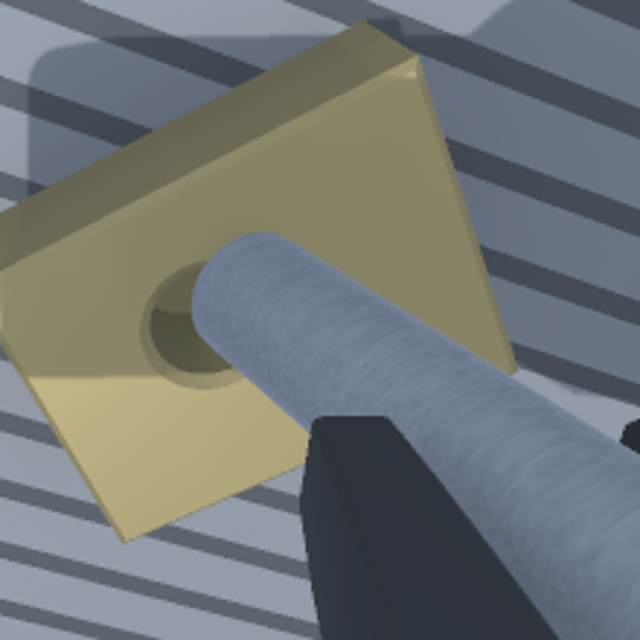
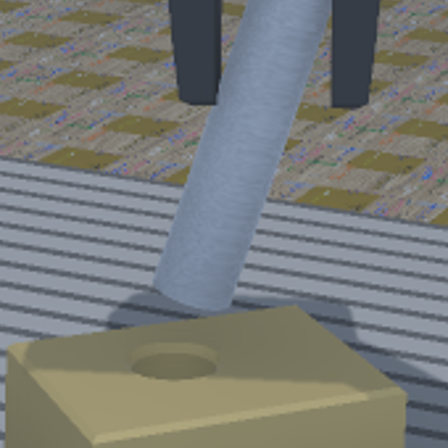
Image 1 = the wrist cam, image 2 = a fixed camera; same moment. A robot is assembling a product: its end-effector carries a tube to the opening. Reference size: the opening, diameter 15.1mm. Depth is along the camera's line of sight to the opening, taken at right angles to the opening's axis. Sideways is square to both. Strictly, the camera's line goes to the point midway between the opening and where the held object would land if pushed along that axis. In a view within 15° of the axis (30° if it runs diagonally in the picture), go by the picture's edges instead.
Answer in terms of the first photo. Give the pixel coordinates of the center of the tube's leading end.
(249,294)
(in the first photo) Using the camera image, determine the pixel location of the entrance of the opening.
(211,326)
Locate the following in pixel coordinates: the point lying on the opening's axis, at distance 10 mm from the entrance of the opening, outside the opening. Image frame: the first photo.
(226,362)
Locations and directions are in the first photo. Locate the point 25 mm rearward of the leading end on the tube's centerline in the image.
(375,387)
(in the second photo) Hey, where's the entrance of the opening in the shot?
(174,360)
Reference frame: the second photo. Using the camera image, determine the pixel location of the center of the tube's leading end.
(191,292)
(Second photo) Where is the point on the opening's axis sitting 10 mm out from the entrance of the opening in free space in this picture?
(175,307)
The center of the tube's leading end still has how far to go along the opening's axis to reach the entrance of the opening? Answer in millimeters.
9.7 mm
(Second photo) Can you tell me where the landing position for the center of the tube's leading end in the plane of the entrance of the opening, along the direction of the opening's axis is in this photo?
(189,343)
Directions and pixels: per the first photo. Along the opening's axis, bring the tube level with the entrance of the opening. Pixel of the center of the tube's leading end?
(233,262)
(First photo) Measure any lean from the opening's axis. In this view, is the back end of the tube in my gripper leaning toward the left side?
No
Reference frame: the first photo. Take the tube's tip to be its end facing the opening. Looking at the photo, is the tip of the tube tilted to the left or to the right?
To the left.
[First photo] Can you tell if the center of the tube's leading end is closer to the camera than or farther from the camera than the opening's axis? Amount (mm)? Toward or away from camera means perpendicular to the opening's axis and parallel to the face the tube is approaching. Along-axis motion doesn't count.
6.8 mm closer
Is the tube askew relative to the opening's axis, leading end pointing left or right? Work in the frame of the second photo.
Left
